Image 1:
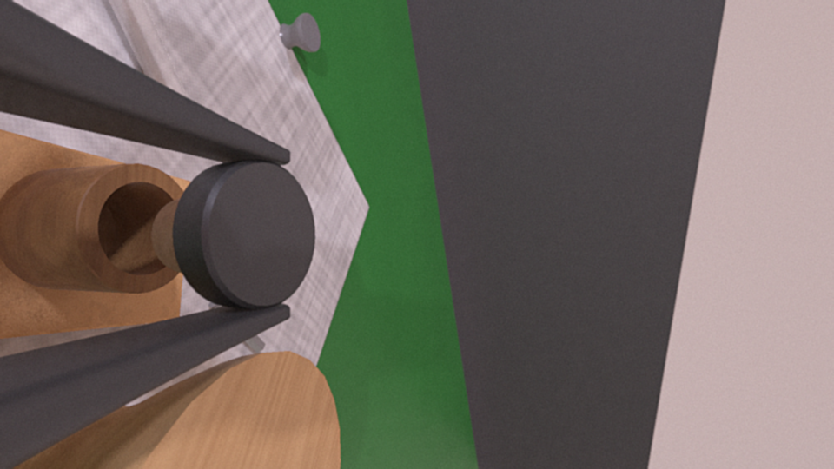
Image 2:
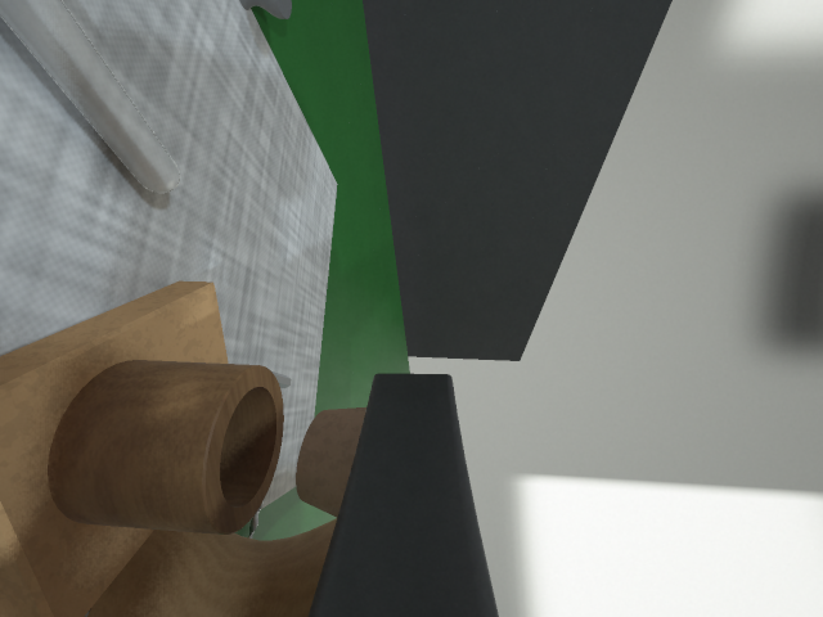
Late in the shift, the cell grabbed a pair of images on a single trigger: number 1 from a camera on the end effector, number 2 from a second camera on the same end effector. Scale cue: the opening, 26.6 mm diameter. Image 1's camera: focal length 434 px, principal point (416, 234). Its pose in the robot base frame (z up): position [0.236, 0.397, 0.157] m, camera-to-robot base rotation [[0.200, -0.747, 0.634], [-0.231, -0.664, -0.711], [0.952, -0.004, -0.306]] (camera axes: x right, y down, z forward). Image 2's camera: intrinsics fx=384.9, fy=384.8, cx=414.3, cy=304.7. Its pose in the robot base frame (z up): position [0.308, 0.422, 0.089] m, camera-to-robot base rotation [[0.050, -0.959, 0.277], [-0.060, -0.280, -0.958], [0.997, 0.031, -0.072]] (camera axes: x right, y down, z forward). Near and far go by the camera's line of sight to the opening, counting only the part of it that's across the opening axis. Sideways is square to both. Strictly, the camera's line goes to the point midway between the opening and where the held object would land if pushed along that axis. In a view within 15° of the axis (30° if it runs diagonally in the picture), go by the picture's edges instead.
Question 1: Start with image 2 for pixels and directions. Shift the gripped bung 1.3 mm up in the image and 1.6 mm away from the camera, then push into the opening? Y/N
No. That move goes the wrong way. Swing the gripped bung's rear end 6 degrees up in the image and 6 degrees away from the camera, pivoting on its leading end. Move the gripped bung 1.3 mm up in the image and 1.6 mm towards the camera. Then guide it straight in.
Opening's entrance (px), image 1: (144, 228)
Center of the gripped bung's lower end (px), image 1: (188, 235)
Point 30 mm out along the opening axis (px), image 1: (231, 227)
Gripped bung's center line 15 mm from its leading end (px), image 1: (226, 234)
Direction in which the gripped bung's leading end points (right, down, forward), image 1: [-0.90, 0.01, 0.44]
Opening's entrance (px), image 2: (252, 444)
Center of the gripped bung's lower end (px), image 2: (317, 454)
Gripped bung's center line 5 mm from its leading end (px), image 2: (337, 457)
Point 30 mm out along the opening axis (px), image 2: (378, 451)
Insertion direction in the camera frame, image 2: [-1.00, -0.03, 0.07]
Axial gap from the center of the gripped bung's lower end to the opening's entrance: 15.5 mm
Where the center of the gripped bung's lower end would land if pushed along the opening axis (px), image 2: (254, 450)
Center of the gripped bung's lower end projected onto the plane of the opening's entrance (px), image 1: (145, 235)
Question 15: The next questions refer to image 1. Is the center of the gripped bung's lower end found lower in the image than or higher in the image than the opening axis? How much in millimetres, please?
2.1 mm lower
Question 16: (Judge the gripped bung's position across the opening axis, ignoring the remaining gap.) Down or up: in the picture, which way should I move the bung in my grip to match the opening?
up
